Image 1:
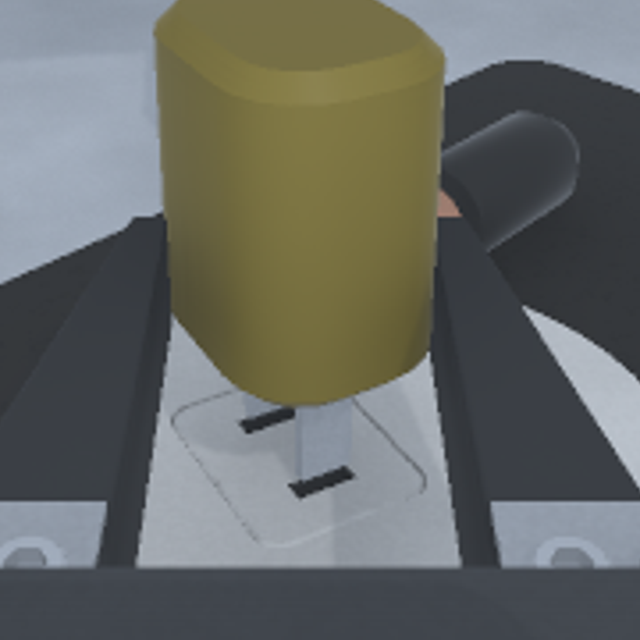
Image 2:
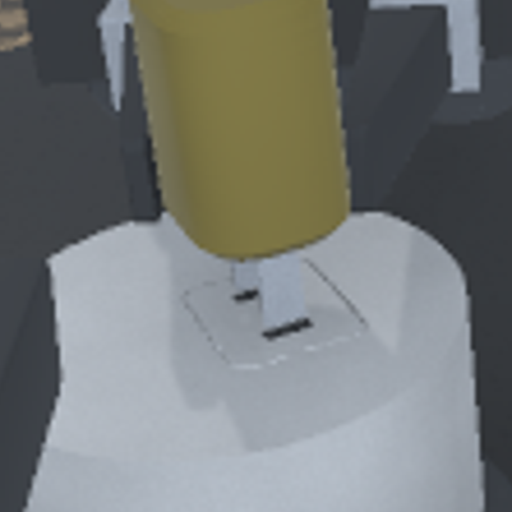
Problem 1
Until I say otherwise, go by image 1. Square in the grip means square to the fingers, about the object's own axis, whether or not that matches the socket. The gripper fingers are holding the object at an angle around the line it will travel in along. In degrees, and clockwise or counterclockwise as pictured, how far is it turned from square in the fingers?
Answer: 29 degrees, counterclockwise
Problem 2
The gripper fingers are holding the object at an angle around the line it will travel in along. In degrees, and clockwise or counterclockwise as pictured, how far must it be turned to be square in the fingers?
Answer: 29 degrees, clockwise
